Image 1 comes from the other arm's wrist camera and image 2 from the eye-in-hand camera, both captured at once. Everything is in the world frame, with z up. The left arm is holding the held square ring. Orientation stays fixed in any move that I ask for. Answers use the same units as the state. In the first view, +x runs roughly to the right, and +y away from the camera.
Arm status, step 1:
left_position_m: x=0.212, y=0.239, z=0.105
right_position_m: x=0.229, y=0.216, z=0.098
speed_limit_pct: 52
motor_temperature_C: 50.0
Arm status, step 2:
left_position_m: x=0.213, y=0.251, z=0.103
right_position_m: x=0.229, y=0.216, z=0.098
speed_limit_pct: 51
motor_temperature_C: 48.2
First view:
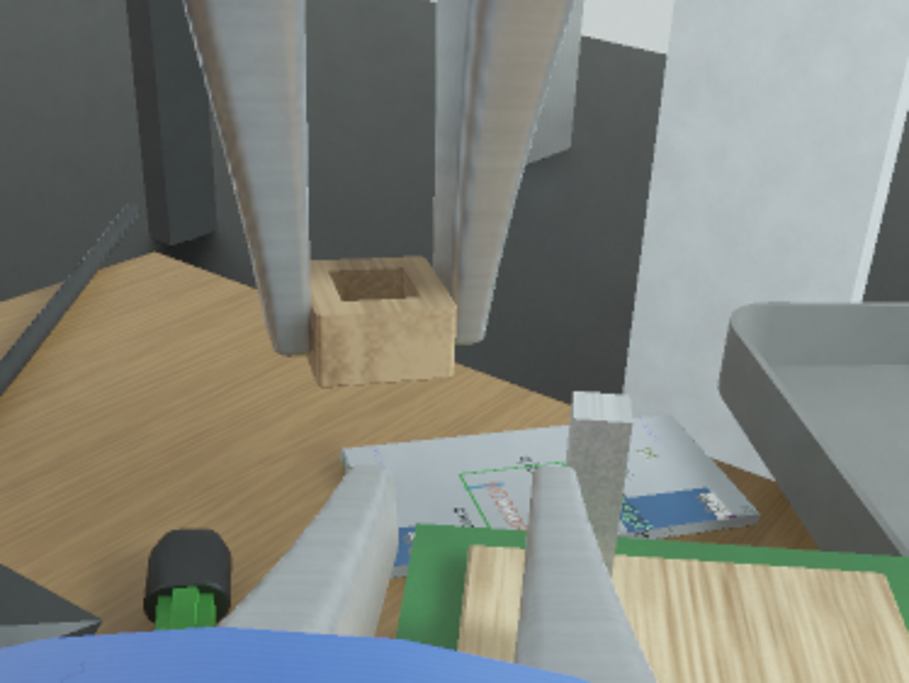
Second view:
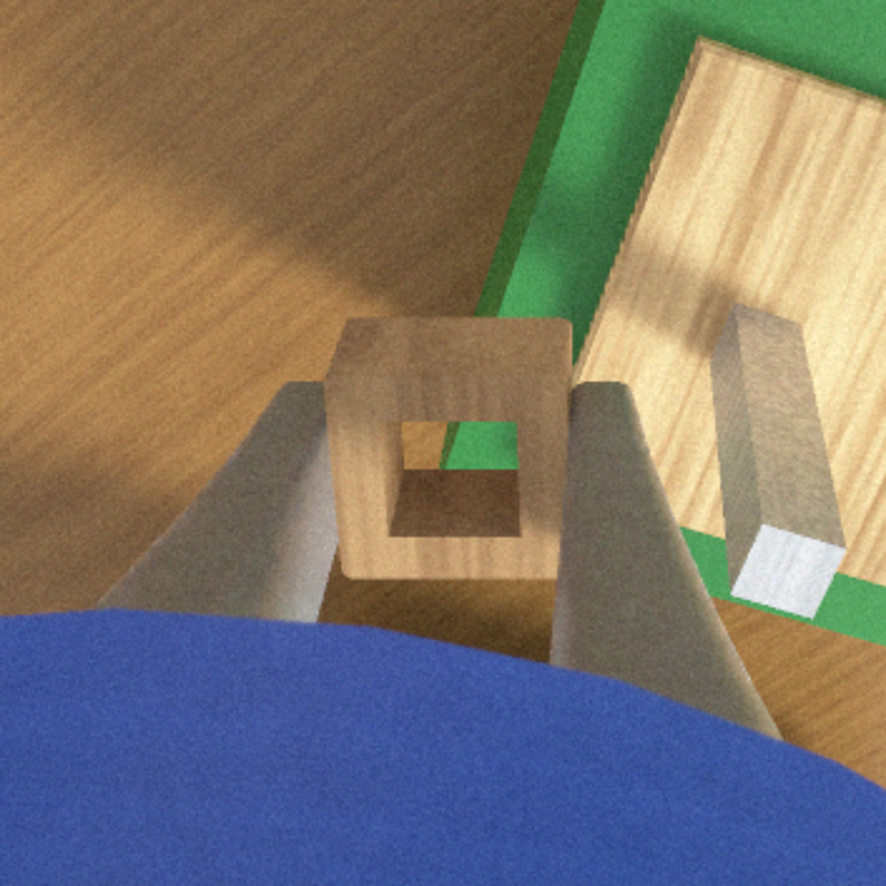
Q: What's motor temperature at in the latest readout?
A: 48.2 C
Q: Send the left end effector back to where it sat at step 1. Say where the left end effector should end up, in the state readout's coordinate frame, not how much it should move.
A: x=0.212, y=0.239, z=0.105
